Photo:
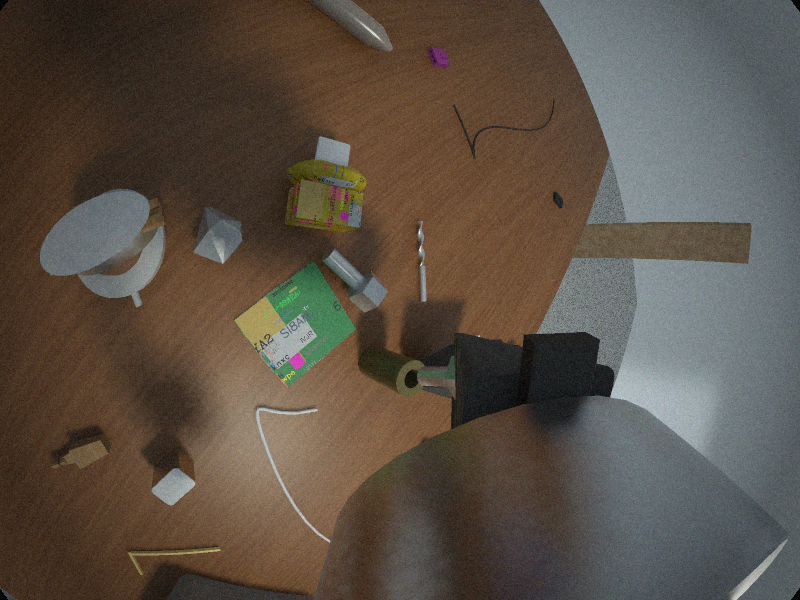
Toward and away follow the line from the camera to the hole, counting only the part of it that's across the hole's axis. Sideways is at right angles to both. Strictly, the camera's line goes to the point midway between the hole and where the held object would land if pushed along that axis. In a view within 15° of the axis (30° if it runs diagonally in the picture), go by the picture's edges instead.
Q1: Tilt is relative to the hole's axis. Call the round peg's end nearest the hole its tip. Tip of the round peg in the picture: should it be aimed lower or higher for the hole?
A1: higher

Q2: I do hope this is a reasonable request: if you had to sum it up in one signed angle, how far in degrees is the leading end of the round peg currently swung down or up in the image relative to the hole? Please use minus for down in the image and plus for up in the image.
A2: -12.5°

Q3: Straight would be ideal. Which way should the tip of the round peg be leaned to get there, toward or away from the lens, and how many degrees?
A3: Toward the lens, 8.5°

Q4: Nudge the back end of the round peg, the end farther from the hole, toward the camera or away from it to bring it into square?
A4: Away from it

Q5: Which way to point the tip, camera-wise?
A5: Toward the camera.

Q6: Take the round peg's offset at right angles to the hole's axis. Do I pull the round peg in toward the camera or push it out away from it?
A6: Push it out away from the camera, 6.3 mm.

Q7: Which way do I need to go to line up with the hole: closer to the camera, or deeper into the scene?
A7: Deeper into the scene.

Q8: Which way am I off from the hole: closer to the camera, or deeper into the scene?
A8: Closer to the camera.

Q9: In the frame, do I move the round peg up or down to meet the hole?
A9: down

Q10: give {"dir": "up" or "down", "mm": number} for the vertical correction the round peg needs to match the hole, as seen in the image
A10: {"dir": "down", "mm": 4.6}
